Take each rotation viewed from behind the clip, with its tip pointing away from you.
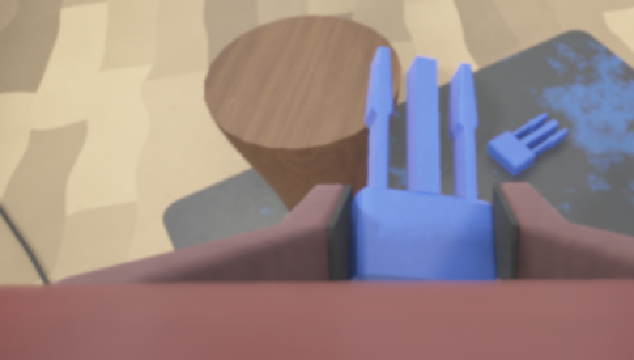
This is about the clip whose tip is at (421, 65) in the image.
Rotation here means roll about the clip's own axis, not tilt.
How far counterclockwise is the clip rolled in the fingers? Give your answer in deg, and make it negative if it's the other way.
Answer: -19

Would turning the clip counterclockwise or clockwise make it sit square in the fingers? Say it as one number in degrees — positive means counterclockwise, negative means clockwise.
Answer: +19
